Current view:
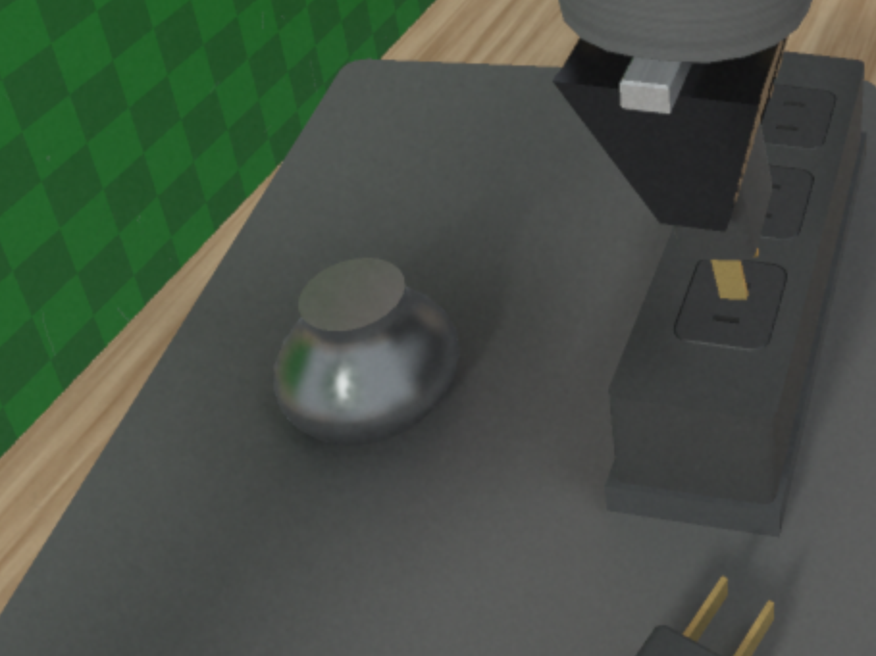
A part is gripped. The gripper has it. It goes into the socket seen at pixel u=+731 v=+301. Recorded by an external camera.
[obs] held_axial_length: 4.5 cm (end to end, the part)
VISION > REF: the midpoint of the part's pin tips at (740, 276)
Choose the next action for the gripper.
Swing the part's back end 8° right and 4° away from the camera, pivoting on its leading end. Shift the part 2 mm left and 20 mm away from the camera. Then guide it straight in.
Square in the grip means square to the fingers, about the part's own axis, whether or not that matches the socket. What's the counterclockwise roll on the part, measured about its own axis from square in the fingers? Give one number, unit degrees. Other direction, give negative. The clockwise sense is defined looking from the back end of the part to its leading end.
0
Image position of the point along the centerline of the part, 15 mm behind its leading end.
(730, 233)
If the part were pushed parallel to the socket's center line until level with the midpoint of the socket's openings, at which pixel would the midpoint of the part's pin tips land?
(741, 360)
